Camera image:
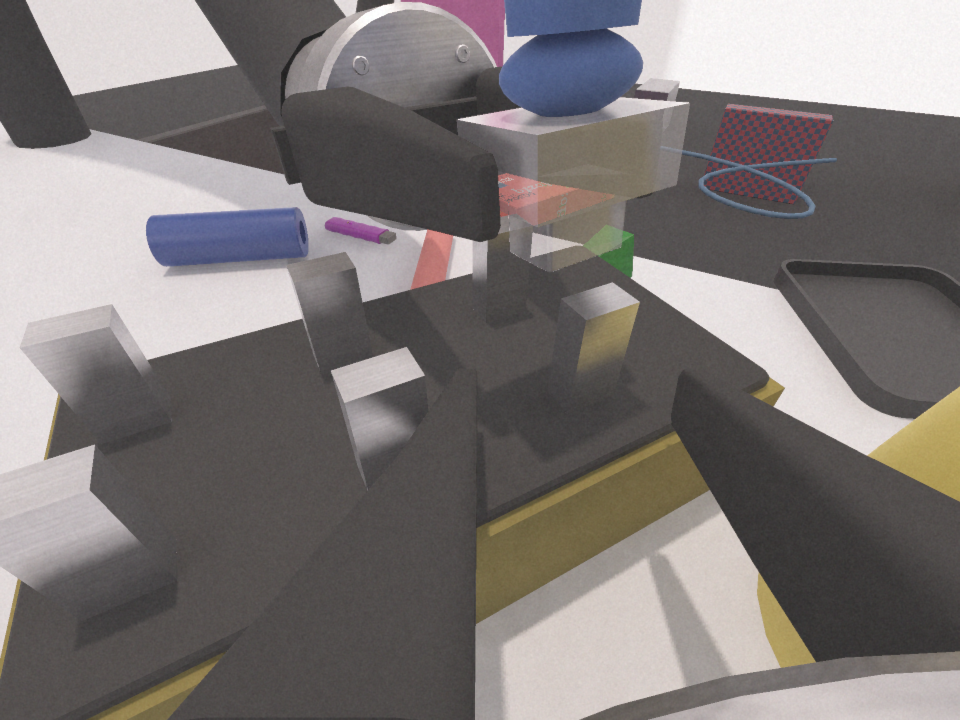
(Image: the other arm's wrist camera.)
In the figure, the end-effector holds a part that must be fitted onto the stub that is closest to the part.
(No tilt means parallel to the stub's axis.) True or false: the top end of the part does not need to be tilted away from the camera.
True
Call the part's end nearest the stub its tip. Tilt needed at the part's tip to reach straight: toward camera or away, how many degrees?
Away, 4°
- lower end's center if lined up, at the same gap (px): (609, 258)
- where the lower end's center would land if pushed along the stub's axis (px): (559, 291)
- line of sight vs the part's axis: 67°
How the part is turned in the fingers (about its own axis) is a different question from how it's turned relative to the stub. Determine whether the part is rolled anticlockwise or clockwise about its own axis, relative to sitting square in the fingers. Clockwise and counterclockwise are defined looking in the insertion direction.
anticlockwise
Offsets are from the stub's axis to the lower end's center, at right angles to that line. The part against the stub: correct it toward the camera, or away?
toward the camera
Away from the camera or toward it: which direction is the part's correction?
Toward the camera.
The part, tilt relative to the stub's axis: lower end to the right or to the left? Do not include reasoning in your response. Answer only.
right
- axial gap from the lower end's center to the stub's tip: 11.2 mm
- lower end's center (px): (565, 249)
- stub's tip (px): (600, 300)
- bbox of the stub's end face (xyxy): [560, 282, 639, 320]
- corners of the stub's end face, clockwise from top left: (560, 298), (612, 282), (639, 301), (586, 320)
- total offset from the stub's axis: 10.0 mm
